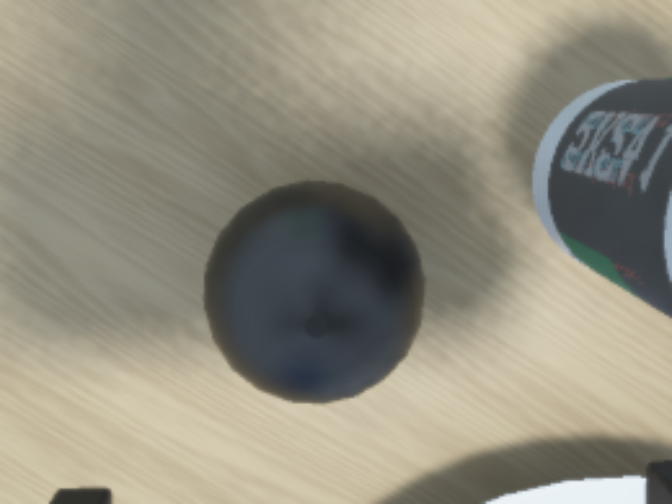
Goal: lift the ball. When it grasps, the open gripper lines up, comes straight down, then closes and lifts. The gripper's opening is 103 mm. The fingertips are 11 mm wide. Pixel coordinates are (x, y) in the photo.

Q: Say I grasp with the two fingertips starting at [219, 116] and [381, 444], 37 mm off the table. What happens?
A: It's held firmly, and lifts cleanly.
